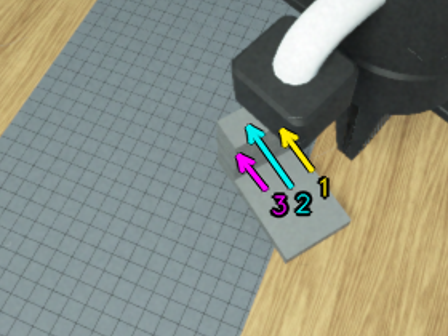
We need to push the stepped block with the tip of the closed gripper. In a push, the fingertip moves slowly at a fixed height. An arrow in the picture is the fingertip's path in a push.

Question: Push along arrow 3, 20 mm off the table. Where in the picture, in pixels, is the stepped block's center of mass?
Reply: (268, 158)

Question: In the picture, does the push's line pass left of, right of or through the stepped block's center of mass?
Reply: Left of it

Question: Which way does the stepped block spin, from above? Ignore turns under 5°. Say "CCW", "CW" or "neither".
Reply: CW
